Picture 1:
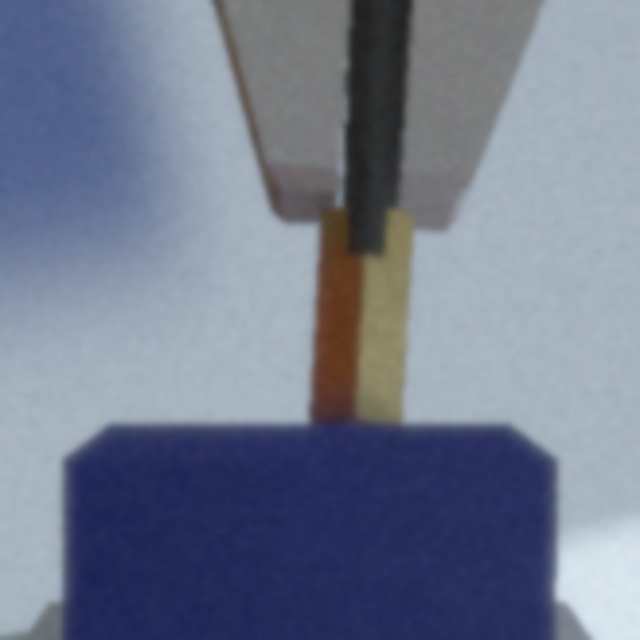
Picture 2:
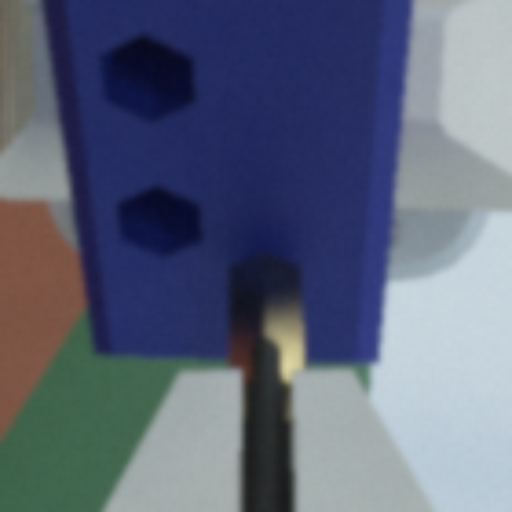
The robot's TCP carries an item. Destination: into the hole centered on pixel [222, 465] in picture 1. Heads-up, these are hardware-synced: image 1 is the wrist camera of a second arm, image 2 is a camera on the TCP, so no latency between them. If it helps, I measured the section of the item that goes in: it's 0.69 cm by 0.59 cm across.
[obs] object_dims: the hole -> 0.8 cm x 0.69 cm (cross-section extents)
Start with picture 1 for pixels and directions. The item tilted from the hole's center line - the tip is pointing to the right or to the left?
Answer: Left
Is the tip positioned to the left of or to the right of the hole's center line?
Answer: Right
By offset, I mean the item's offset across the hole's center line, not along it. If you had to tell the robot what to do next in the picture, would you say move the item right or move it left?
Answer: I'd say move it left.
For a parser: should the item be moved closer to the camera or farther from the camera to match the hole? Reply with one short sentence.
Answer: It should be moved farther from the camera.
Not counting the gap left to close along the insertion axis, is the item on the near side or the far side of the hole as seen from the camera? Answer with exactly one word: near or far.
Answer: near
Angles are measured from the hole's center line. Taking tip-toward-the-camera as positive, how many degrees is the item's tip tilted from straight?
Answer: -2 degrees
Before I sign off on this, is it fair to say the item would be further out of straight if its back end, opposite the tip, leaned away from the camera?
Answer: No
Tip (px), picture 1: (354, 428)
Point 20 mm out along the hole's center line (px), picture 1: (221, 163)
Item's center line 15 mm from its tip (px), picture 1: (368, 189)
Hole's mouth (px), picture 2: (159, 222)
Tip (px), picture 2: (264, 278)
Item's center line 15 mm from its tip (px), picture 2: (266, 420)
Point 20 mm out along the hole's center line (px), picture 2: (134, 408)
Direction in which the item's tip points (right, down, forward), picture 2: [0.00, -0.81, 0.59]
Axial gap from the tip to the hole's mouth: 1.7 mm
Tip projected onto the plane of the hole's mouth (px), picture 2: (265, 264)
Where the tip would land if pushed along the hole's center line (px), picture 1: (354, 455)
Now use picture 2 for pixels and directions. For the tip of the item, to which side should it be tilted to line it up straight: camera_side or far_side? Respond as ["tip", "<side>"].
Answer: ["tip", "far_side"]
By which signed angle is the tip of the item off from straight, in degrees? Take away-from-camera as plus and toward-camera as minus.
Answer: -2°
